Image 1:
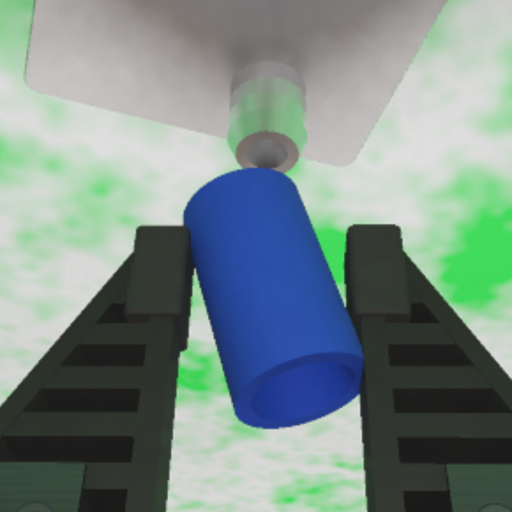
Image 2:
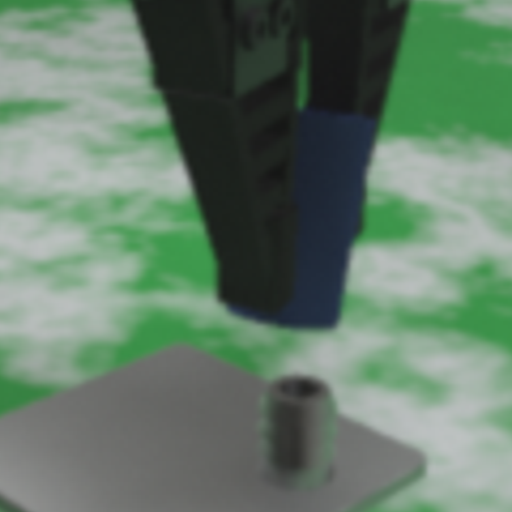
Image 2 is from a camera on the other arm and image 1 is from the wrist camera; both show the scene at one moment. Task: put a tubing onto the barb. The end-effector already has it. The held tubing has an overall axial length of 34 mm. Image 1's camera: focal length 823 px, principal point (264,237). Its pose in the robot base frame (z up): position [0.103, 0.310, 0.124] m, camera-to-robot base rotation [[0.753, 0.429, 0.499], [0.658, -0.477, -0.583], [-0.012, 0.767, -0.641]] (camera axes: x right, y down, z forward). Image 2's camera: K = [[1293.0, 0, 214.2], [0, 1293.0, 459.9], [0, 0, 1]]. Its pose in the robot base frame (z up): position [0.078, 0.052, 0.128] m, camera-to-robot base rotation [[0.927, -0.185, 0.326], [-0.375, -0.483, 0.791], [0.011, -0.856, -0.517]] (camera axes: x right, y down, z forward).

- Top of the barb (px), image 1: (267,154)
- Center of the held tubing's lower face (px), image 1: (241,209)
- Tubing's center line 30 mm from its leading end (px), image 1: (294,367)
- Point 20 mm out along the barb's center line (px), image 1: (265,243)
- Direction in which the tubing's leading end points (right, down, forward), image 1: [-0.26, -0.75, 0.61]
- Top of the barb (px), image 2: (299,388)
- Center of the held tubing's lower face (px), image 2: (282,317)
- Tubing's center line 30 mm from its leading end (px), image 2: (312,137)
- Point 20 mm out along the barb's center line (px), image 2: (304,283)
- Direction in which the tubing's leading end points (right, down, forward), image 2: [-0.15, 0.95, 0.29]
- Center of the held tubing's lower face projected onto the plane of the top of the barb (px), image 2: (278,395)
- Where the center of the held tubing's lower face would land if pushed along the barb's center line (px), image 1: (243,145)

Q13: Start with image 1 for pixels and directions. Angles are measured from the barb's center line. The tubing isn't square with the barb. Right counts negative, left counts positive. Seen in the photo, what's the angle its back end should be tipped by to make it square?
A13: 16.0°

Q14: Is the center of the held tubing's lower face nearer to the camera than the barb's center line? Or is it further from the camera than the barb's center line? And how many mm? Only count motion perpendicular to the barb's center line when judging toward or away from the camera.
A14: Nearer, 2 mm

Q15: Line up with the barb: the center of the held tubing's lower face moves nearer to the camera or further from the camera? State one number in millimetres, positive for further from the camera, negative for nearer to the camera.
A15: 2
